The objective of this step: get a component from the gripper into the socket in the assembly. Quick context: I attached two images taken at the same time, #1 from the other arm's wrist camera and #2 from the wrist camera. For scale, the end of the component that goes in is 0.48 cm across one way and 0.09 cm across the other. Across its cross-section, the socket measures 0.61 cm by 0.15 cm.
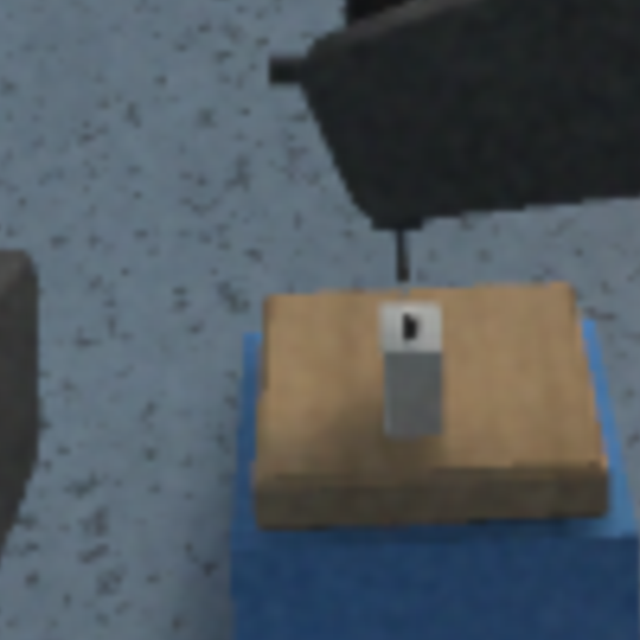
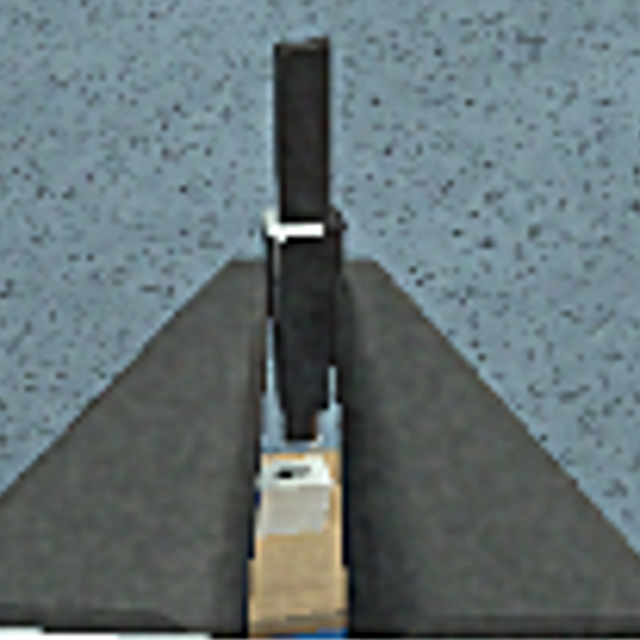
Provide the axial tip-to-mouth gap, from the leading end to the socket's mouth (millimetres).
3.7
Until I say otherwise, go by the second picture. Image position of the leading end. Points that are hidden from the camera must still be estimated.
(302, 449)
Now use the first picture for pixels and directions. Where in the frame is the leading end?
(404, 285)
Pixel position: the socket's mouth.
(411, 327)
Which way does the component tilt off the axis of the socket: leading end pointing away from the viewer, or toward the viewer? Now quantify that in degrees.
Unclear from this view: somewhere between 15° toward and 16° away. I'd look again from closer, or from another side.
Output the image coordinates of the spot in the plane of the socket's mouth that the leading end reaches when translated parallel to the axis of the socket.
(406, 321)
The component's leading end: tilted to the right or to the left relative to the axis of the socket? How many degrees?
Can't tell exactly from this view: somewhere between 22° left and 6° right. I'd look again from closer, or from another side.
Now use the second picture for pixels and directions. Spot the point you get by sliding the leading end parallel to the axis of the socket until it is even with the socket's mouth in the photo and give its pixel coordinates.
(298, 470)
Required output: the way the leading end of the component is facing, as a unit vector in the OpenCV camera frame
[0.01, 0.84, 0.55]
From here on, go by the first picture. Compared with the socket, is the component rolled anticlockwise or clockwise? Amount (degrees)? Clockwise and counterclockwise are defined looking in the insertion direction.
Hard to tell from this view: probably between 21° clockwise and 21° anticlockwise. I'd look again from closer, or from another side.
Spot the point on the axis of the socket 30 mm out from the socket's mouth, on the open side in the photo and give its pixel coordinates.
(399, 10)
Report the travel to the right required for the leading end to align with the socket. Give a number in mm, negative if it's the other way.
0.4
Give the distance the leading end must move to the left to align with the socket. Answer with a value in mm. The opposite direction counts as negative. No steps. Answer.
-0.4
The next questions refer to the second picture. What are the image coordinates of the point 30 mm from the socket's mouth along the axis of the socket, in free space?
(320, 285)
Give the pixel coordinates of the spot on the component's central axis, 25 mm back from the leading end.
(302, 290)
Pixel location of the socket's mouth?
(291, 473)
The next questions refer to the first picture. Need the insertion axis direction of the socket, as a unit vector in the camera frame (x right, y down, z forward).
[0.04, 0.91, 0.42]
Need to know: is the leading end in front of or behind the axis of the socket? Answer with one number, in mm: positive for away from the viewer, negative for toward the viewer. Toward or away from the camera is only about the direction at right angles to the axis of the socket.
1.1
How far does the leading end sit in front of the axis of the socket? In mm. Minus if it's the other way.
-1.1
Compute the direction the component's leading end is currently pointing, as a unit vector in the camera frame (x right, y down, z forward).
[0.07, 0.85, 0.52]
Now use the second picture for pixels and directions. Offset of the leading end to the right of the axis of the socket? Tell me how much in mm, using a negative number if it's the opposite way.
0.9
